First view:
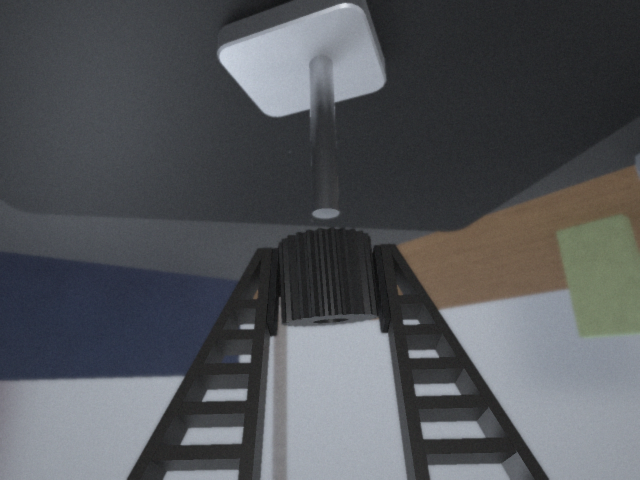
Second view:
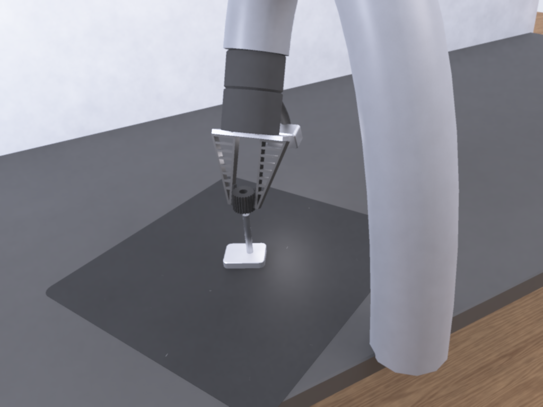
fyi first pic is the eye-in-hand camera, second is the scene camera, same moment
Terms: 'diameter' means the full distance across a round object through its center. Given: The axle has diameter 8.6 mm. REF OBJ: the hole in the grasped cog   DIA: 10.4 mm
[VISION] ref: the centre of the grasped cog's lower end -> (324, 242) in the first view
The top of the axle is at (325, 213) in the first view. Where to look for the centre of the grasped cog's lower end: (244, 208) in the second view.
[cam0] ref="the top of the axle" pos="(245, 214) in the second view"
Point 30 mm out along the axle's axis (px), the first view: (328, 308)
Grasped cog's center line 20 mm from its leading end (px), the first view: (329, 307)
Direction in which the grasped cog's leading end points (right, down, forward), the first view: [-0.08, -0.95, 0.30]
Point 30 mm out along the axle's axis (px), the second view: (243, 193)
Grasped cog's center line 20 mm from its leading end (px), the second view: (243, 194)
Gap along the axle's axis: 9 mm
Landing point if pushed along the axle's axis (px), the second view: (245, 214)
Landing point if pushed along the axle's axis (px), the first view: (323, 214)

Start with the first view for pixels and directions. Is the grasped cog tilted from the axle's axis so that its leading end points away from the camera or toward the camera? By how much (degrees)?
Toward, 1°

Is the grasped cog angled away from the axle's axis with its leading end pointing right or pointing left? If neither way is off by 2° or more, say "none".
Left
